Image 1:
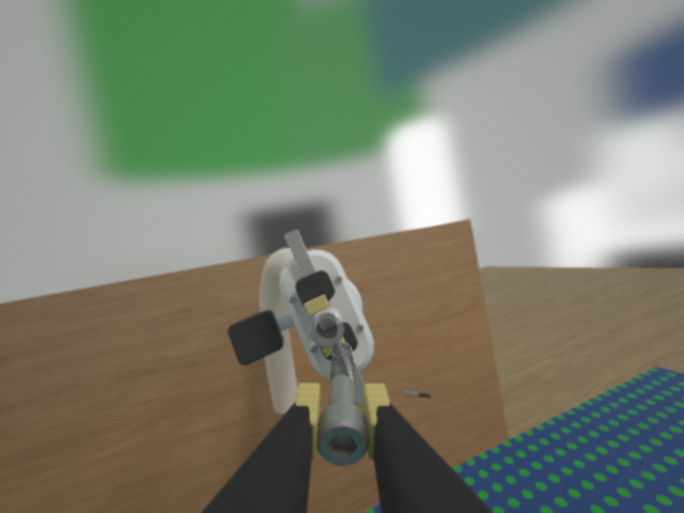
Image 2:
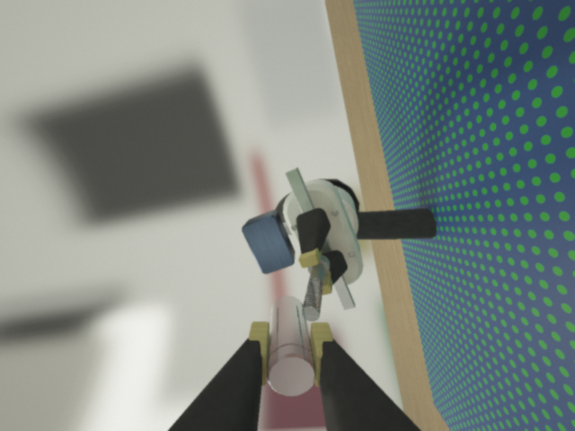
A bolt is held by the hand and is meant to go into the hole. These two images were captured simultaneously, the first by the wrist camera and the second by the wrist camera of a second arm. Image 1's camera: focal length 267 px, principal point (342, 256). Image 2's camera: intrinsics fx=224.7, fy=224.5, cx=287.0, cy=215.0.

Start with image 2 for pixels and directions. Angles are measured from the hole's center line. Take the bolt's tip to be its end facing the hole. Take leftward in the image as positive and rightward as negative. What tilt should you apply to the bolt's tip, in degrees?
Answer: -15.5°

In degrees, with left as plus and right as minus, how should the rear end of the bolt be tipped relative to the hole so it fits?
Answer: +15.5°

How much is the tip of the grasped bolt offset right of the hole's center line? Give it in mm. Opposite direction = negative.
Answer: 9

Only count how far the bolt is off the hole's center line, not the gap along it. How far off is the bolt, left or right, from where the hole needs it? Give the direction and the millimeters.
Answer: 9 mm right

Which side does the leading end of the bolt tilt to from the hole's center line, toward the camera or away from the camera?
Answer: away

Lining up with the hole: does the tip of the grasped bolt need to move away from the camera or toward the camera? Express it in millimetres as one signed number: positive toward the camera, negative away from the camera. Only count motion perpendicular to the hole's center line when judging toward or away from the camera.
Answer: 4

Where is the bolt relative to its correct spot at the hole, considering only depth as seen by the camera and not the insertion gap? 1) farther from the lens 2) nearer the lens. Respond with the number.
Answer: 1
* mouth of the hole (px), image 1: (326, 329)
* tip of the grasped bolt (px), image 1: (342, 350)
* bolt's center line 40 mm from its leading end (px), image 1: (342, 434)
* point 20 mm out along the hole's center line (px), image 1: (325, 338)
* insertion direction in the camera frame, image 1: [-0.04, 0.12, 0.99]
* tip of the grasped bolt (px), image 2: (310, 314)
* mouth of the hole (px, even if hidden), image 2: (287, 310)
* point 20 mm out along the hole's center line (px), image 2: (286, 287)
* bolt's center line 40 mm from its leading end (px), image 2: (318, 265)
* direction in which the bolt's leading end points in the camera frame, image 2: [-0.22, 0.30, -0.93]
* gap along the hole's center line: 1 mm
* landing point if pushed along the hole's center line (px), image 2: (310, 316)
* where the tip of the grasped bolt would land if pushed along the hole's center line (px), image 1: (341, 349)

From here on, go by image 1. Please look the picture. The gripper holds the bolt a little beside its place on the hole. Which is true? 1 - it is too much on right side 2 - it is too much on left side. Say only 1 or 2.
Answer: 1
